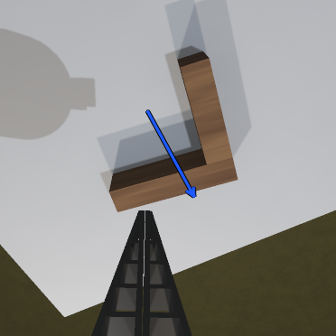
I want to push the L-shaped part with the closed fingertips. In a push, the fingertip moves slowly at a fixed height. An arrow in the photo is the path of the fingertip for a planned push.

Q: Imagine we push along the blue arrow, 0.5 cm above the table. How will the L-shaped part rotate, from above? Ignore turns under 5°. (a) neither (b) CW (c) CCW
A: c
